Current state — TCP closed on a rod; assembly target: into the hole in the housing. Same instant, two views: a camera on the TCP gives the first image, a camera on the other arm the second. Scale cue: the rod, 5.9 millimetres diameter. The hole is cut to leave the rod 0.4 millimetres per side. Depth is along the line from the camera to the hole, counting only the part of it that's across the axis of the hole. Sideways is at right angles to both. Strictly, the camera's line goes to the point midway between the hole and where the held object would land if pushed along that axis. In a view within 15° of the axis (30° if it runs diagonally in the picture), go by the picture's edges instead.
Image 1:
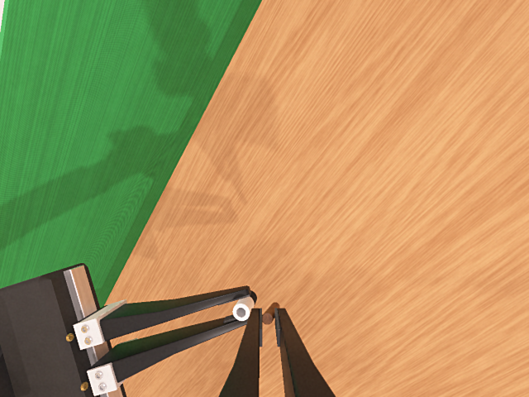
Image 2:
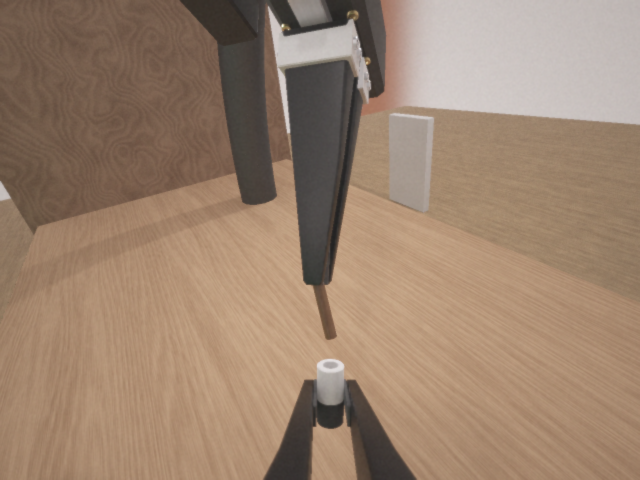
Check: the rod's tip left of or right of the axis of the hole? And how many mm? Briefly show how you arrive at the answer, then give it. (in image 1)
Tip at x=275, y=307, hole at x=241, y=312
Gap along the axis ≈ 2.1 mm
Pushed straight in, it lands at x=275, y=305
Its miss has a component of 29.0 px right
Scale that way ≈ 1.56 px/mm
Offset = 29.0 / 1.56 = 18.6 mm
So: 18.6 mm right

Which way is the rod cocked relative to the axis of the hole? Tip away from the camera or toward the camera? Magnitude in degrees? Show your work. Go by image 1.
Tip at x=275, y=307
30 mm back along its center line: x=268, y=316
If it were straight, that would be at x=267, y=331
The difference has a component of 13.0 px toward the camera
At about 1.82 px/mm, that's 13.0 / 1.82 = 7.1 mm
Its tail end leans asin(7.1 / 30) = 14° that way, so its tip points away from the camera
So: 14° away

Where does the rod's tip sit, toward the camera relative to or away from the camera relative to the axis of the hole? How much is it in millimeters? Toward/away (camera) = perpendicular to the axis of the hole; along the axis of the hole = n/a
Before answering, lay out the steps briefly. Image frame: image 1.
Image 1: tip at x=275, y=307, hole at x=241, y=312
Image 2: tip at x=331, y=337, hole at x=330, y=364
Let g be the gap along the axis, d the offset away from image 1's camera, and s the offset to the right in image 1
s ≈ 18.5 mm
In image 1 it looks -13.6 mm out along the axis: 0.48 g + 0.87 d - 0.09 s = -13.6
In image 2 it looks 12.4 mm out along the axis: 0.89 g - 0.28 d + 0.35 s = 12.4
Solving: g = 2.0 mm, d = -14.8 mm
So: 14.8 mm toward
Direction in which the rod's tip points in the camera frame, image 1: [0.15, 0.22, 0.96]
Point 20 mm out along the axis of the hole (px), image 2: x=330, y=318
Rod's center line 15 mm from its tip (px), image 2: x=324, y=308
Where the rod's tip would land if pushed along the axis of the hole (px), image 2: x=331, y=341
